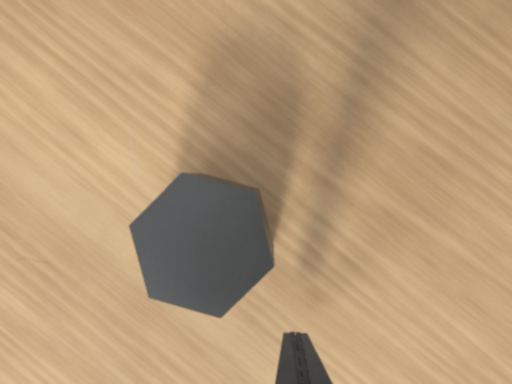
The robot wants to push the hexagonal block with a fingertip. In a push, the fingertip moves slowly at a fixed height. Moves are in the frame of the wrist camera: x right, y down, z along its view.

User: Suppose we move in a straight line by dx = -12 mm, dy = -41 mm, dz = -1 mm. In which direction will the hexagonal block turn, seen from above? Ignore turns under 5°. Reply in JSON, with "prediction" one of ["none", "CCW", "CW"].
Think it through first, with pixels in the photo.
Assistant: The push goes from [294, 340] to [264, 237].
In the photo, it goes mostly up.
The center of mass is at [211, 235].
The push's line passes right of the center of mass.
Pushing up, right of the center of mass, turns it counterclockwise.
Answer: {"prediction": "CCW"}

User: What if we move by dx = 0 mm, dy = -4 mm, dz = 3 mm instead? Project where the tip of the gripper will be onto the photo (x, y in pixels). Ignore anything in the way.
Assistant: [294, 327]

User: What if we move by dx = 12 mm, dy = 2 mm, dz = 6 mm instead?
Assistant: [321, 338]

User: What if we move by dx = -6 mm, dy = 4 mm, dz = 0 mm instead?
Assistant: [280, 349]
